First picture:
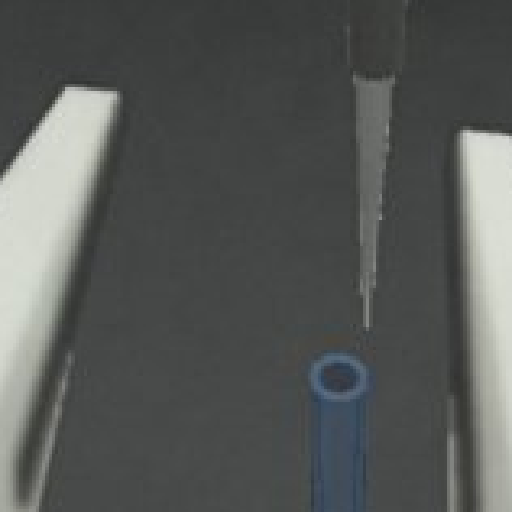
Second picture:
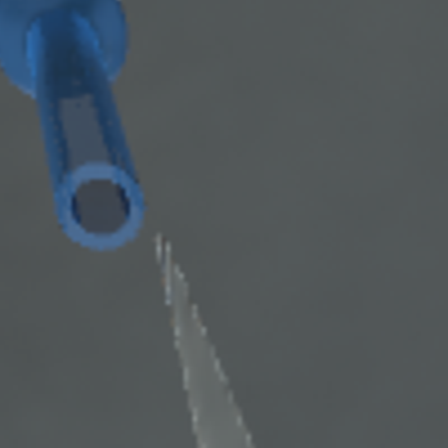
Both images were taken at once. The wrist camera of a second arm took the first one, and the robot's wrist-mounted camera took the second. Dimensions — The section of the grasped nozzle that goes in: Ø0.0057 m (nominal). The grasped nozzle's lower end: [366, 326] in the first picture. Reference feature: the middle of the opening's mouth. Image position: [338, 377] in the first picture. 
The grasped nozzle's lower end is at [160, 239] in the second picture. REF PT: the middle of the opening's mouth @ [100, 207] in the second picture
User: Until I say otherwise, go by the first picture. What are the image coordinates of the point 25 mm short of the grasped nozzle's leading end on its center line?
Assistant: [369, 218]
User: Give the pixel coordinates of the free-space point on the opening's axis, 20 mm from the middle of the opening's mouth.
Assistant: [339, 296]
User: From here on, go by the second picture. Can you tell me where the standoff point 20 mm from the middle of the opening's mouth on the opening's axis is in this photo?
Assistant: [119, 286]
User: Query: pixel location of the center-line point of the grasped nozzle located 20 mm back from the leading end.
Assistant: [187, 324]
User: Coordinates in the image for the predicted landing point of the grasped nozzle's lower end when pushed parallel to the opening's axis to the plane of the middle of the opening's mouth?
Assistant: [150, 205]
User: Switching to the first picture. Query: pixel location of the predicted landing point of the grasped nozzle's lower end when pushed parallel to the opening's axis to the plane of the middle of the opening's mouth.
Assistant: [365, 361]
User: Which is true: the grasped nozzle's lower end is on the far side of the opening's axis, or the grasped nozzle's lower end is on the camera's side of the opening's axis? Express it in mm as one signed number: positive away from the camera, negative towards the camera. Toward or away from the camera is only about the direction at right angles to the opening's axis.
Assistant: 3.6
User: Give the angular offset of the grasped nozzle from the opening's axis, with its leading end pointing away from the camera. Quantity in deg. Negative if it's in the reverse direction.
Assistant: 0
